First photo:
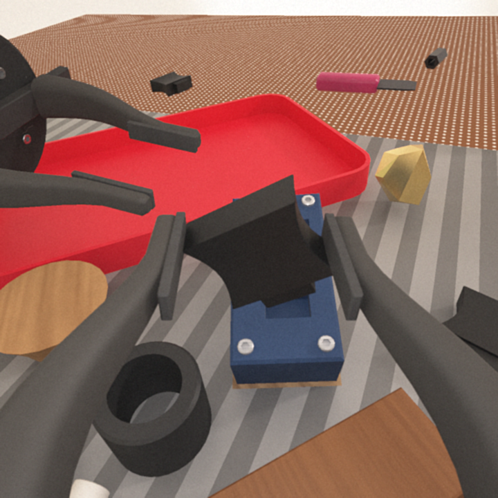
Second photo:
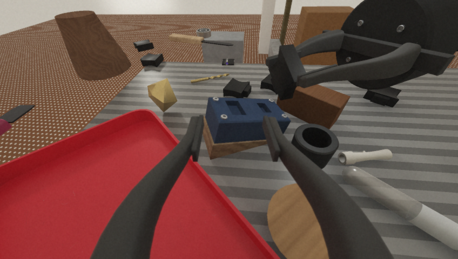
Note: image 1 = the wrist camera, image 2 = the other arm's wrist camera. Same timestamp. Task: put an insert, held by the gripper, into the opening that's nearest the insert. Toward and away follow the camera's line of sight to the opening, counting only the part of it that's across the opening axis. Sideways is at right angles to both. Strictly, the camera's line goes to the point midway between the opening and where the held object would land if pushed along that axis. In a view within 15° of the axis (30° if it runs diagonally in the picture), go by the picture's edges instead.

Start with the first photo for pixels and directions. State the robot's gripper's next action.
Swing the insert's tail end 27.4° right and 13.2° closer to the camera, pivoting on its tip. Move the insert 1.2 mm left and 5.6 mm farther from the camera. Then slide it straight in.
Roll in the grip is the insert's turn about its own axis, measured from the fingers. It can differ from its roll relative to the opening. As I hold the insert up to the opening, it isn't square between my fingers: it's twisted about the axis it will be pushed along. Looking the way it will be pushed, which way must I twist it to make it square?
Counterclockwise
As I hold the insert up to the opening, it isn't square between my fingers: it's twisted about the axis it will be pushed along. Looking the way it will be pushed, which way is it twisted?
Clockwise
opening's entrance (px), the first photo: (287, 305)
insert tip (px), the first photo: (291, 288)
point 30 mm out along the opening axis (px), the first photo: (287, 260)
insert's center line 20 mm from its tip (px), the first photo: (258, 244)
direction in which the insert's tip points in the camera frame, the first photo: [0.51, 0.66, 0.56]
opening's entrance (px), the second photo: (264, 107)
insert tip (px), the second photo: (277, 86)
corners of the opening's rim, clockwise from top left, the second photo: (256, 103), (264, 103), (272, 112), (263, 112)
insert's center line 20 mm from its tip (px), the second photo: (287, 72)
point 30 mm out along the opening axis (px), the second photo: (276, 79)
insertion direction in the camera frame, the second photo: [-0.23, 0.74, 0.64]
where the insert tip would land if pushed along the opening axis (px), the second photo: (268, 107)
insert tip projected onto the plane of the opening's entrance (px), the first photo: (290, 319)
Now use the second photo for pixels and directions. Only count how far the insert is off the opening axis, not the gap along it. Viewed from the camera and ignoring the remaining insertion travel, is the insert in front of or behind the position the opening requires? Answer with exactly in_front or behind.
behind
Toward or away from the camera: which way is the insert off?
Away from the camera
